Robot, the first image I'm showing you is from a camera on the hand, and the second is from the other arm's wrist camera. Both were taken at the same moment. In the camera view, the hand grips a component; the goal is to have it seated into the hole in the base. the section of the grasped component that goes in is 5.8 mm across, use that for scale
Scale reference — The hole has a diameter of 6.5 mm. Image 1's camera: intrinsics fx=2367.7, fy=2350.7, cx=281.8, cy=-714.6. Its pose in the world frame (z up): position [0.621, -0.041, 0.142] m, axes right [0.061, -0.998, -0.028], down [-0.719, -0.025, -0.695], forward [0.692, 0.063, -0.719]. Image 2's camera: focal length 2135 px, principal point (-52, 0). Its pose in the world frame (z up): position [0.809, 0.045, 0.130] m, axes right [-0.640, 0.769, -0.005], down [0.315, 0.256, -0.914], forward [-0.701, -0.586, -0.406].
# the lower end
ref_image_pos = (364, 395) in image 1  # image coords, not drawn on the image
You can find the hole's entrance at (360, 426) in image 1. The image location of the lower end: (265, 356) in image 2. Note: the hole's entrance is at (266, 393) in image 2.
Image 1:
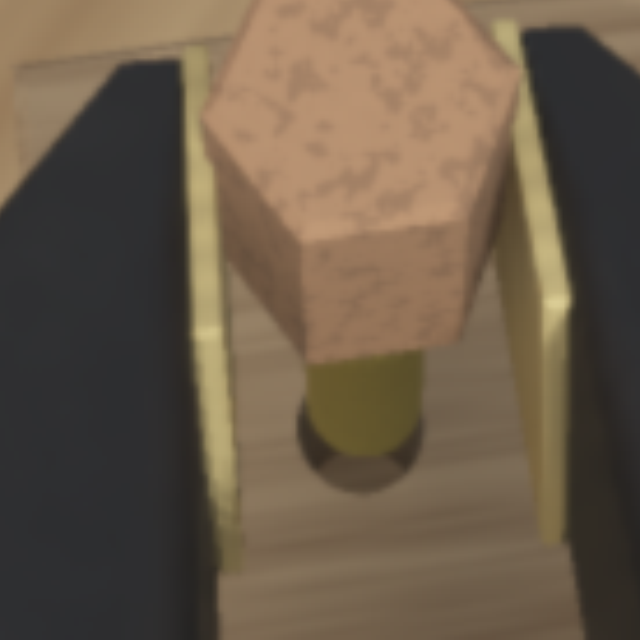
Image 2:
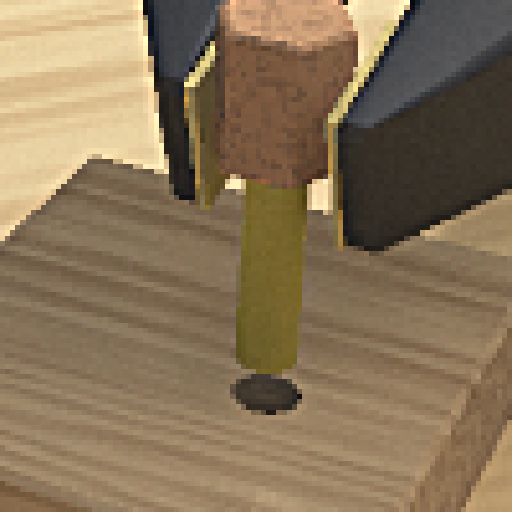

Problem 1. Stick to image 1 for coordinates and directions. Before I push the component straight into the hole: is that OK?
Yes. It's lined up and straight, so push it straight in.
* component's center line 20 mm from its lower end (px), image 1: (362, 233)
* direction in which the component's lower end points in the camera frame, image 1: [0.03, 0.69, 0.72]
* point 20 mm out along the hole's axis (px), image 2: (278, 205)
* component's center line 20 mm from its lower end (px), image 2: (278, 164)
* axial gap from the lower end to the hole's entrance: 4.1 mm
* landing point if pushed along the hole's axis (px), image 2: (263, 393)
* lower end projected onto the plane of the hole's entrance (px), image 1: (364, 423)

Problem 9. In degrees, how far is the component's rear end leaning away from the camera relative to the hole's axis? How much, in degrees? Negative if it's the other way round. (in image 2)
0
